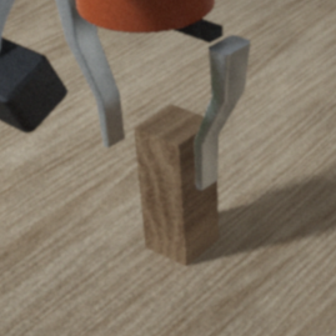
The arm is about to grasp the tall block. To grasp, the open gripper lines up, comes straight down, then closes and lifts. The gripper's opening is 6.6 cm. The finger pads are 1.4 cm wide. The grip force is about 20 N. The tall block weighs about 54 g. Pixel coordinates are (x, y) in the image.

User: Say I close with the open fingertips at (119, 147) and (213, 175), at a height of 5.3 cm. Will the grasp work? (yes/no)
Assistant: yes
